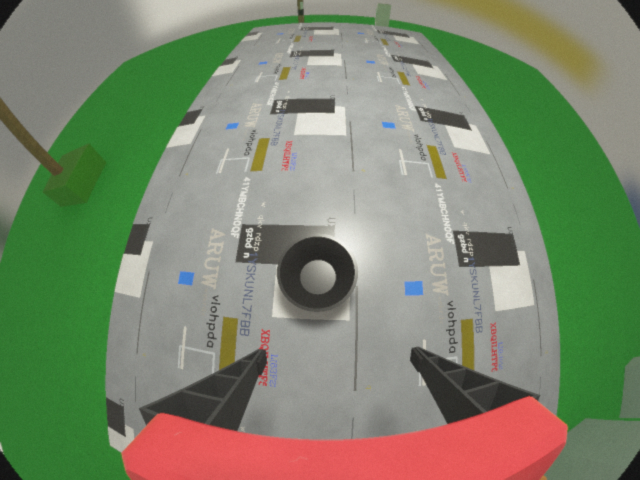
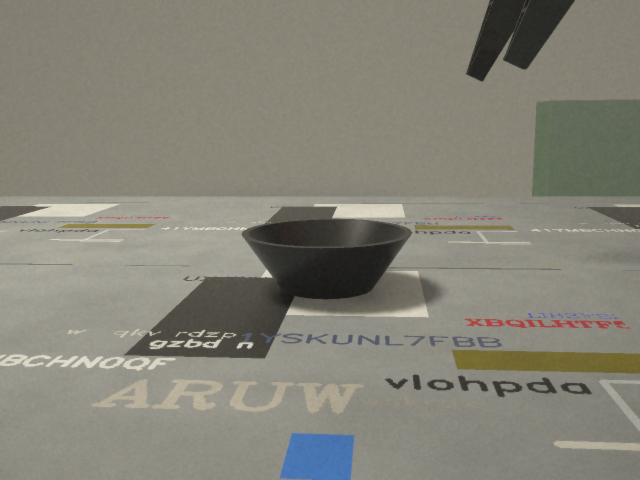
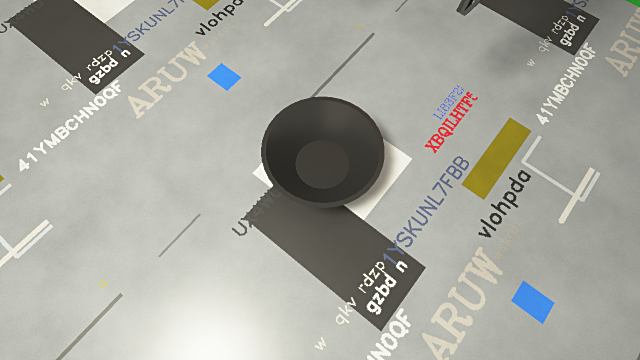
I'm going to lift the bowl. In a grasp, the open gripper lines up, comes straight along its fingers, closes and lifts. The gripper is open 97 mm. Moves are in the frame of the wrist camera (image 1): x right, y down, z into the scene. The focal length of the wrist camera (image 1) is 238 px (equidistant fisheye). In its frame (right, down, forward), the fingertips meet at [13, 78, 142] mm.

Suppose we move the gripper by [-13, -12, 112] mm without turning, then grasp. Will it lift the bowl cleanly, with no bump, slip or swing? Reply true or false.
false

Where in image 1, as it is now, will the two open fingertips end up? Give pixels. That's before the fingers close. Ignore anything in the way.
[276, 299] and [364, 299]

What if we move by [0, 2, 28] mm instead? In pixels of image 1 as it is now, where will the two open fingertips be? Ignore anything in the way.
[274, 342] and [397, 340]

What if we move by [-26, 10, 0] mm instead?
[232, 364] and [372, 369]

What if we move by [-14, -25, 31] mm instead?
[255, 308] and [381, 309]

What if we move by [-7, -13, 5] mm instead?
[256, 335] and [400, 335]
